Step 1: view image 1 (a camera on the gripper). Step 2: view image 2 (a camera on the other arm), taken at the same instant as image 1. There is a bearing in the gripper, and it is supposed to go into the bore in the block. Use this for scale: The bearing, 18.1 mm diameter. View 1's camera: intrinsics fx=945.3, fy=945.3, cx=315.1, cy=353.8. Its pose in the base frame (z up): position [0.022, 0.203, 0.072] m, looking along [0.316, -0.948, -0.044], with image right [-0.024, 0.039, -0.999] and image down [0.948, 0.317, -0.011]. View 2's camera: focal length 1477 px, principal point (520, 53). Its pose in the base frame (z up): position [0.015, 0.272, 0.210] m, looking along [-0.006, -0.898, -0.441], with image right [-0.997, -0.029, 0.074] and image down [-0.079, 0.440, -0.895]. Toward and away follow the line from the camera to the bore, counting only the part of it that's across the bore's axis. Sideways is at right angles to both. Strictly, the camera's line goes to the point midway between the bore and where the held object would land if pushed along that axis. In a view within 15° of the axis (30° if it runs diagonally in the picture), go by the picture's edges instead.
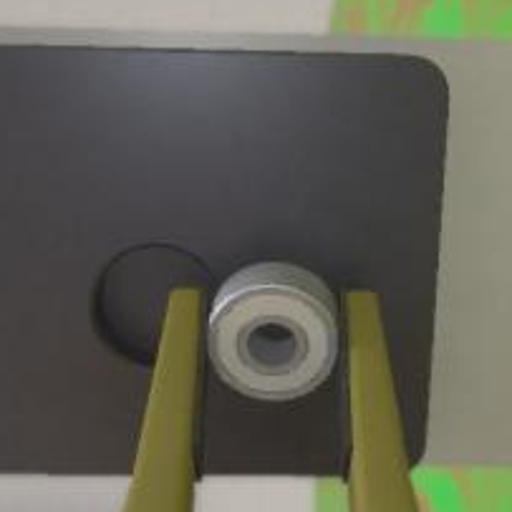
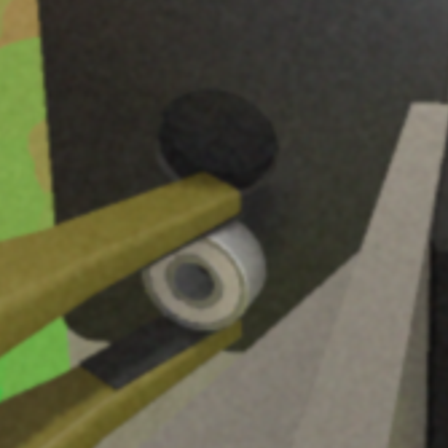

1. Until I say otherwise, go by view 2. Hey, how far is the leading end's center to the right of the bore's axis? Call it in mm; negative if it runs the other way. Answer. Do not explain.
6.4
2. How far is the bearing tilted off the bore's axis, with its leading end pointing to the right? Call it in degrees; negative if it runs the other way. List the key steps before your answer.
Leading end at (213, 259)
10 mm back along its center line: (185, 291)
If it were straight, that would be at (199, 296)
The difference has a component of 14.2 px to the left
At about 6.53 px/mm, that's 14.2 / 6.53 = 2.2 mm
Its rear end leans asin(2.2 / 10) = 13° that way, so its leading end points to the right
=> 13
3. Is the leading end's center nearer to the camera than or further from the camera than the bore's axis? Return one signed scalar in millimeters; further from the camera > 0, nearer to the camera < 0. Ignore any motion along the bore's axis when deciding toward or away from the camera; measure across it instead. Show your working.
View 2: leading end at (213, 259), bore at (215, 145)
View 1: leading end at (275, 320), bore at (158, 310)
Let g be the gap along the axis, d the offset away from view 2's camera, and s the offset to the right in view 2
s ≈ 6.4 mm
In view 2 it looks 17.0 mm out along the axis: 0.54 g + 0.84 d - 0.02 s = 17.0
In view 1 it looks 15.5 mm across the axis (right is positive): 1.0 d - 0.08 s = 15.5
Solving: g = 6.8 mm, d = 16.0 mm
=> 16.0
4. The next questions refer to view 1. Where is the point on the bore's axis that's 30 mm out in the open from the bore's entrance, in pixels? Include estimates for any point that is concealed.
(127, 380)
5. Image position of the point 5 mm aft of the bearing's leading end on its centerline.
(273, 337)
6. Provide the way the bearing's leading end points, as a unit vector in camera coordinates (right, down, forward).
[0.02, -0.51, 0.86]
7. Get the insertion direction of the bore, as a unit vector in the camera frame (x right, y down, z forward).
[-0.04, -0.32, 0.95]
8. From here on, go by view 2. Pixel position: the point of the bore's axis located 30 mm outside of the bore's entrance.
(170, 250)
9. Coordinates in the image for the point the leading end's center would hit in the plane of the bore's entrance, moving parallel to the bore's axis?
(221, 236)
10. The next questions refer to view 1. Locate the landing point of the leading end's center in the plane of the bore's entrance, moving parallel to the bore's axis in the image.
(275, 307)
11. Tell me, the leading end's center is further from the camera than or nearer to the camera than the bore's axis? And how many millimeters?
Nearer, 4.4 mm
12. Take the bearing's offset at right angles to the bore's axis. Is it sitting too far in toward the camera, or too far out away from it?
Too far in toward the camera
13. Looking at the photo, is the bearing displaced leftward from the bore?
No
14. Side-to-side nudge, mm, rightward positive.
-16.8 mm
